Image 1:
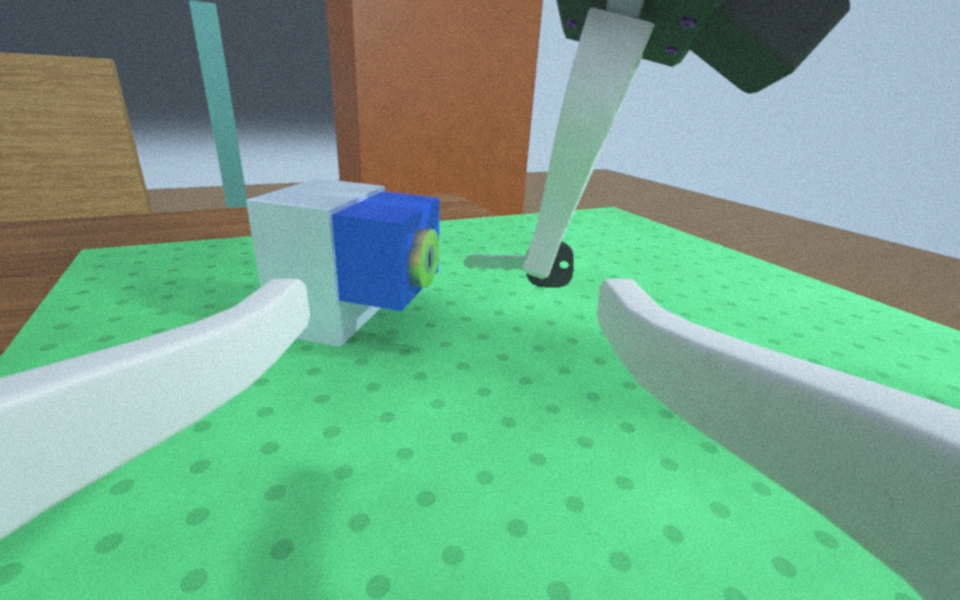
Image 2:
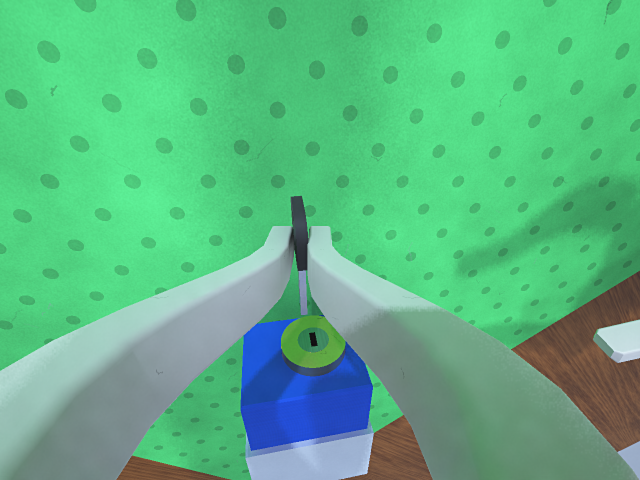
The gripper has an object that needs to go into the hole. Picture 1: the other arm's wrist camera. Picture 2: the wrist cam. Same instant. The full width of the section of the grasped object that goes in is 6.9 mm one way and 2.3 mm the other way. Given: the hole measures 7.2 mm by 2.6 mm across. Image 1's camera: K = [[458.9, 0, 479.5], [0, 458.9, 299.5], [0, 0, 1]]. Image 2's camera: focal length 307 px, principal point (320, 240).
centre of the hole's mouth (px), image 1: (429, 258)
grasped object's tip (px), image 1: (464, 262)
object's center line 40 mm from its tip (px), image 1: (552, 264)
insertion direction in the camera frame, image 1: [-0.97, -0.15, 0.20]
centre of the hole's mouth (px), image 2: (313, 339)
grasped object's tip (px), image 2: (303, 312)
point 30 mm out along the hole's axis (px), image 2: (311, 283)
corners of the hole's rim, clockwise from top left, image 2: (308, 333), (315, 332), (317, 345), (311, 346)
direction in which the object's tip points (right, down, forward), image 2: [0.00, 0.78, 0.62]
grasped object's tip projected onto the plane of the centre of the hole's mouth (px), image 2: (305, 339)
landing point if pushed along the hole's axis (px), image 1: (432, 257)
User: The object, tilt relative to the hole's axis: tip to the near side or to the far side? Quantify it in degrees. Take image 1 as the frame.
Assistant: far side, 1.8 degrees
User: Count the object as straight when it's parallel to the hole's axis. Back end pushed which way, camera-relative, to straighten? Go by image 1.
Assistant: Away from the camera.
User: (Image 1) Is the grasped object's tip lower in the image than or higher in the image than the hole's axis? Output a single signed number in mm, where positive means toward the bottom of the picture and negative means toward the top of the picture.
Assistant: -0.7
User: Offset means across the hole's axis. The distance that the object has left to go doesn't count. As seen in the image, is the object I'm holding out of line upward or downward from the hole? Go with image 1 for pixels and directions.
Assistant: upward
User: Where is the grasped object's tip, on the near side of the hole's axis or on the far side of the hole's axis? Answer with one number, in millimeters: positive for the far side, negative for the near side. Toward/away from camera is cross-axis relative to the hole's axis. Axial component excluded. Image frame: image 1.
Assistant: 3.4
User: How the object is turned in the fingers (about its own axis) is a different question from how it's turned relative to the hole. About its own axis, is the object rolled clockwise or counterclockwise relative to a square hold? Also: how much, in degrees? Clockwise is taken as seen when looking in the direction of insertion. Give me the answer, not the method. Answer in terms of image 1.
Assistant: counterclockwise, 8.6 degrees
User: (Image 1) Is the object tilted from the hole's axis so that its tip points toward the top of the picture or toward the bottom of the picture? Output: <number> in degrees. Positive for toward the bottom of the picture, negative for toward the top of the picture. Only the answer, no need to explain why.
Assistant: 6.4
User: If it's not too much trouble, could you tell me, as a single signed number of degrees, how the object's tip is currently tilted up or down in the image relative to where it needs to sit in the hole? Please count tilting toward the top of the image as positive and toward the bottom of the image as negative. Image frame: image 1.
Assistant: -6.4°
